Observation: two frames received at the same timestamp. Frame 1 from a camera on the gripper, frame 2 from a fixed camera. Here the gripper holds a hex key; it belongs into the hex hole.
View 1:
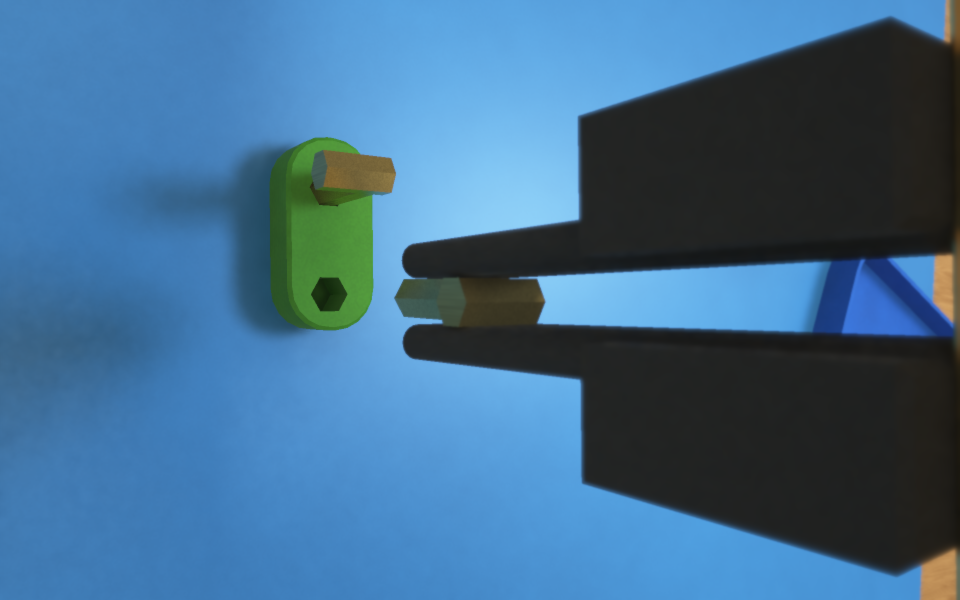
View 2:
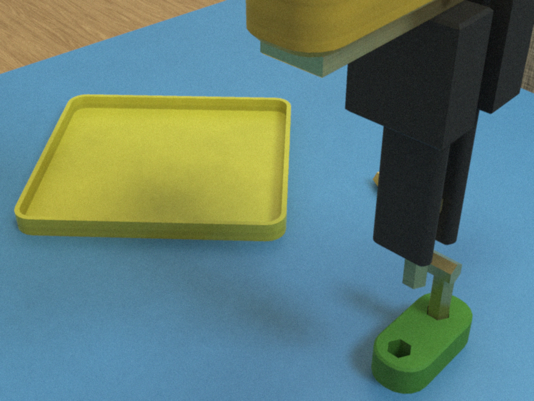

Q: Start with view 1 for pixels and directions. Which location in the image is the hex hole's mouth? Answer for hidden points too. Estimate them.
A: (329, 294)
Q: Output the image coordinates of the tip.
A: (411, 297)
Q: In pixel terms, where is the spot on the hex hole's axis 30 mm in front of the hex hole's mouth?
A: (382, 292)
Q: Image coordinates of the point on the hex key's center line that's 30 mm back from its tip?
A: (491, 300)
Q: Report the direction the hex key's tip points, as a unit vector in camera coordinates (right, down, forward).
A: [-0.57, -0.02, 0.82]
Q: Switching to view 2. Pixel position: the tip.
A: (414, 281)
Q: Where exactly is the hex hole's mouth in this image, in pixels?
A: (399, 348)
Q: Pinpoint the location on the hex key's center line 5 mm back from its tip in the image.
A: (415, 271)
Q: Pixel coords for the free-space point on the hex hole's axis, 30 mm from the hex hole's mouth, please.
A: (406, 292)
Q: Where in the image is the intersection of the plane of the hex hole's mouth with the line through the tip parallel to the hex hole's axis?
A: (403, 354)
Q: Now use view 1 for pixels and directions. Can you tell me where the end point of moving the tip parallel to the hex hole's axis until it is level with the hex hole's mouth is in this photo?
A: (340, 299)
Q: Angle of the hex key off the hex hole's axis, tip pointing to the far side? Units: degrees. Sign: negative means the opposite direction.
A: 0.1
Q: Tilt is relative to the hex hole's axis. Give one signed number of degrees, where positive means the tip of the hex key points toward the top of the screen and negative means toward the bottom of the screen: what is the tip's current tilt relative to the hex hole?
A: 1.5
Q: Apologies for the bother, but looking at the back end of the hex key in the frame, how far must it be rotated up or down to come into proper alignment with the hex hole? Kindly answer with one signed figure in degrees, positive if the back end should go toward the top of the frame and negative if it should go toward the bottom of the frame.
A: +1.5°
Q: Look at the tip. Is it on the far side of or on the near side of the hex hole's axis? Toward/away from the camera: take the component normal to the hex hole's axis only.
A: far side
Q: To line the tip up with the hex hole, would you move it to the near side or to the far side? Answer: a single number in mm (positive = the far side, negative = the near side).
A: -3.0
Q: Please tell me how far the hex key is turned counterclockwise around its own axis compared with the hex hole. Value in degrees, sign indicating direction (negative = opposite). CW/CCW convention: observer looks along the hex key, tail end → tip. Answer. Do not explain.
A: 0.0
